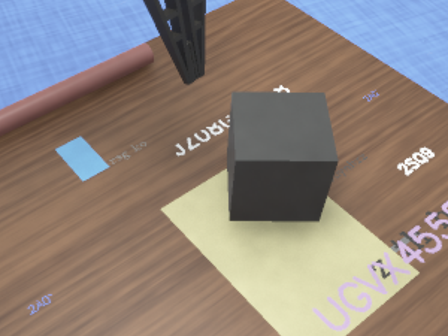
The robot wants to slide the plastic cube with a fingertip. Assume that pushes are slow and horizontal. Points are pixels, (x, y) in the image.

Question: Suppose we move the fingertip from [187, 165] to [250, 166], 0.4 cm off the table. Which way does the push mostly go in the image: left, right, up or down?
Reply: right

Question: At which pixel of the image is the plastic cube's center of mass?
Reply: [276, 157]

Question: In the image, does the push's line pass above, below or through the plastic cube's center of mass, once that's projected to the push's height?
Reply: Above it

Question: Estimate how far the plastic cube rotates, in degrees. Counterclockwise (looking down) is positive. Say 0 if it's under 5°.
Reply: -19
